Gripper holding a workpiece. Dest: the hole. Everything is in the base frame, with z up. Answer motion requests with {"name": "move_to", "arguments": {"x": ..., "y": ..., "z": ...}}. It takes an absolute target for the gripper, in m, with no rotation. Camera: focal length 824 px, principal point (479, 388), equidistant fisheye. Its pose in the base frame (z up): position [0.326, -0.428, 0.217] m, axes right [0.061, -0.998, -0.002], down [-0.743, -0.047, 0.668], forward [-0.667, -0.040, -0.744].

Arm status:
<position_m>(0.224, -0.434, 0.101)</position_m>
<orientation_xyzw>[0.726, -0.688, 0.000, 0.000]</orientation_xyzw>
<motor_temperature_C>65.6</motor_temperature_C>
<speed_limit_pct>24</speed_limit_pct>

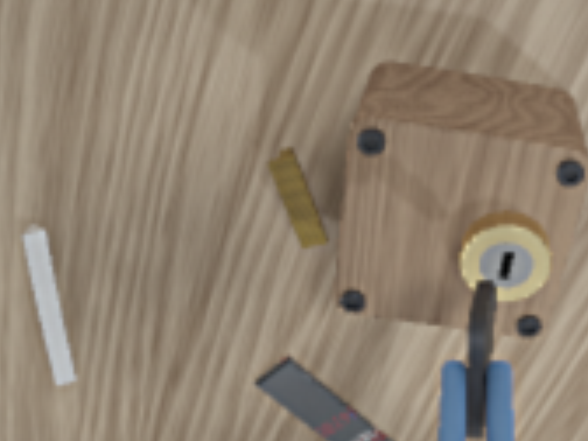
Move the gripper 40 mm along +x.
{"name": "move_to", "arguments": {"x": 0.264, "y": -0.434, "z": 0.101}}
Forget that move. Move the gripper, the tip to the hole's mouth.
{"name": "move_to", "arguments": {"x": 0.224, "y": -0.437, "z": 0.090}}
